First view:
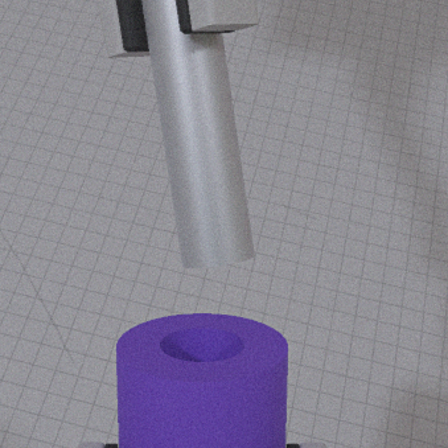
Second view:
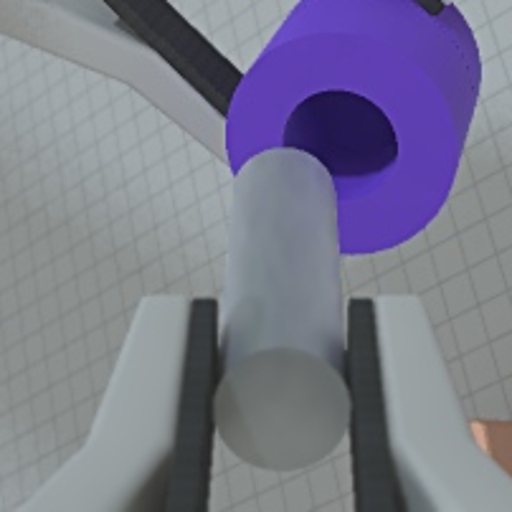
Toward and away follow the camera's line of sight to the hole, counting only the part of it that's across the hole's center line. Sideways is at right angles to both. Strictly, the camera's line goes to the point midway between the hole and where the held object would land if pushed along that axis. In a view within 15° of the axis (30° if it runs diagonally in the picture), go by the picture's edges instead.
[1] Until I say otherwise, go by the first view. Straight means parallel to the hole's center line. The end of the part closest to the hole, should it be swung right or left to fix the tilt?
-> It should be swung left.
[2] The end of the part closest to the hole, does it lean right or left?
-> It leans right.
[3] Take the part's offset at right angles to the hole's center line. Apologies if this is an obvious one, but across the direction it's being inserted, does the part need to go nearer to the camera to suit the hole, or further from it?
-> further
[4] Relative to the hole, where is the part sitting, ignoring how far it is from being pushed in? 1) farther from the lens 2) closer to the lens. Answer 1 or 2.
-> 2
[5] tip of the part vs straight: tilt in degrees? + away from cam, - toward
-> -9.3°
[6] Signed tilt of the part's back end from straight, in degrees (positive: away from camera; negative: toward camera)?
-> +9.3°
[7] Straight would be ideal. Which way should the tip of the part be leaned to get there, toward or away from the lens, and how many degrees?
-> Away from the lens, 9.3°
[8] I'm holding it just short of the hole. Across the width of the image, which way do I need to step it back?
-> To the left.
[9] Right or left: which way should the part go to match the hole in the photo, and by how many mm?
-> Left, 2 mm
